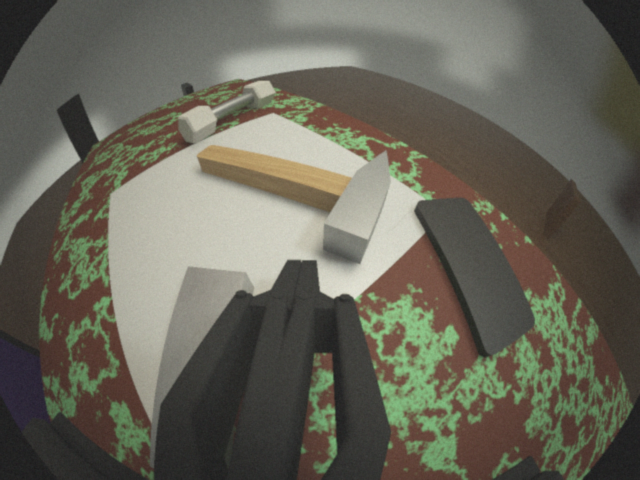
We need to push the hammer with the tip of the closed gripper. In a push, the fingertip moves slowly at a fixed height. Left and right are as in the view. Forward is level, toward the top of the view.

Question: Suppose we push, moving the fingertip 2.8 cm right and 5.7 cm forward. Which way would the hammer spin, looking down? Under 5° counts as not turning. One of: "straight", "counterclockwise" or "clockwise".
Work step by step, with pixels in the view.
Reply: The push goes from (302, 277) to (342, 210).
In the view, it goes mostly up.
The center of mass is at (353, 199). Projected to the push's height, it's at (354, 194).
The push's line passes through the center of mass.
Pushing up, through the center of mass, slides it with almost no turn.
Answer: straight

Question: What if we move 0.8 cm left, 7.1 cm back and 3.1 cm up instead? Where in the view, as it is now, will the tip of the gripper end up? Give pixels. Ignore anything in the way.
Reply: (270, 405)

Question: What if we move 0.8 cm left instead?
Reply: (288, 277)

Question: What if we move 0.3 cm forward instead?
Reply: (302, 273)
